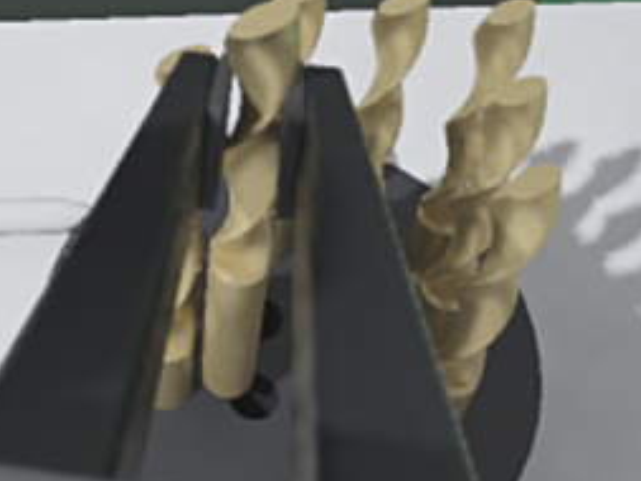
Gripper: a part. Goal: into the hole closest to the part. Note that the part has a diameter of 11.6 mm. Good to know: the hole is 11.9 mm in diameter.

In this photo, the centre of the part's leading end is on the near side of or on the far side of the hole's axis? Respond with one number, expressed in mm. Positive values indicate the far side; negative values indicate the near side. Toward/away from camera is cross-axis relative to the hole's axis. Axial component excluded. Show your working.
Bottom at [227, 375], hole at [253, 396]
Gap along the axis ≈ 7.7 mm
Pushed straight in, it lands at [225, 390]
Its miss has a component of 0.9 px to the far side
Scale that way ≈ 4.01 px/mm
Offset = 0.9 / 4.01 = 0.2 mm
Answer: 0.2
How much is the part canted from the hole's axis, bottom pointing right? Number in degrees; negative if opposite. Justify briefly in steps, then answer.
Bottom at [227, 375]
50 mm back along its center line: [238, 268]
If it were straight, that would be at [240, 256]
The difference has a component of 0.3 px left
At about 5.17 px/mm, that's 0.3 / 5.17 = 0.1 mm
Its tail end leans asin(0.1 / 50) = 0° that way
Answer: 0
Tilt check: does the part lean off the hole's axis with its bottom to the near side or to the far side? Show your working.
If it were straight, the part would be seen about 27° from end-on
It's seen about 24° from end-on
Its tail end leans 27 - 24 = 3° to the near side, so its bottom points to the far side
Answer: far side
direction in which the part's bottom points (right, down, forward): [0.01, 0.65, 0.76]
